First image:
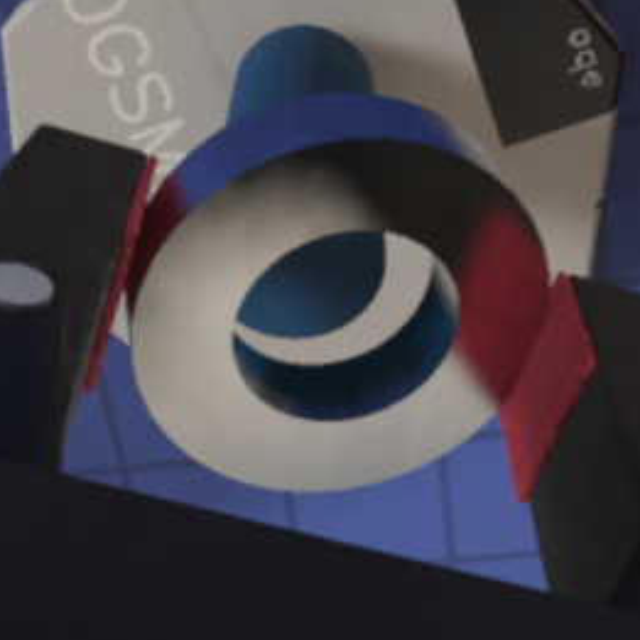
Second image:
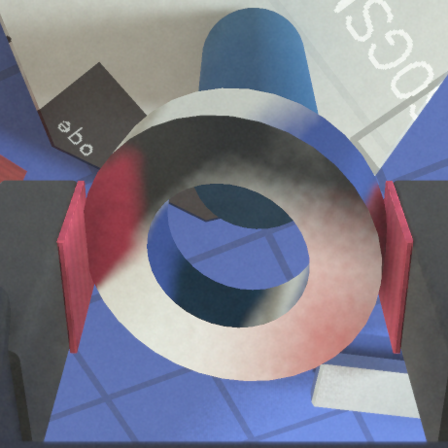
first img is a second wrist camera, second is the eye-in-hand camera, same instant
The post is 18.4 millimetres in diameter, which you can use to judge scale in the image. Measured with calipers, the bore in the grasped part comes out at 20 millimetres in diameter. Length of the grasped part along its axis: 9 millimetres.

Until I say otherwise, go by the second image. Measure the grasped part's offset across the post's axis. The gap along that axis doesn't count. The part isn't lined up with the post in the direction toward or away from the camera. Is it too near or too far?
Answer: Too far

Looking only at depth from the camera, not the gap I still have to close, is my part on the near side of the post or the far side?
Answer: It's on the far side.

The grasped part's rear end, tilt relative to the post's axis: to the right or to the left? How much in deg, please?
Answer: Left, 12.9 degrees

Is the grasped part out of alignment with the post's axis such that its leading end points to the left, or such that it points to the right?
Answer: Right

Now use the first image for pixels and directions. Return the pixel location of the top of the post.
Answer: (293, 260)

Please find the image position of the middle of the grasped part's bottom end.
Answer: (326, 276)

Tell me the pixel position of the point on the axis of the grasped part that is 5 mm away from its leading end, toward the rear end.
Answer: (338, 306)

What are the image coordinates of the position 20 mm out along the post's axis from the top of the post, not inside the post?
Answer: (285, 374)

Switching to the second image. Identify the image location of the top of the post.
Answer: (259, 169)

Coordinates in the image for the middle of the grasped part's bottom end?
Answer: (242, 223)

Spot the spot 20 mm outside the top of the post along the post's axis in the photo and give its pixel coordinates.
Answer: (263, 245)

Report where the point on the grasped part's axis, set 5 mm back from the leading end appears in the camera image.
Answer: (233, 243)

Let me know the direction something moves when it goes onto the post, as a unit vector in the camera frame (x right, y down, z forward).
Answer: [0.00, -0.50, 0.87]

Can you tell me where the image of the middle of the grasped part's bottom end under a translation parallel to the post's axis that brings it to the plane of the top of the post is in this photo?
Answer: (242, 194)

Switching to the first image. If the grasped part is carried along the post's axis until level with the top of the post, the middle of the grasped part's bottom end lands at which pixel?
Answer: (327, 234)
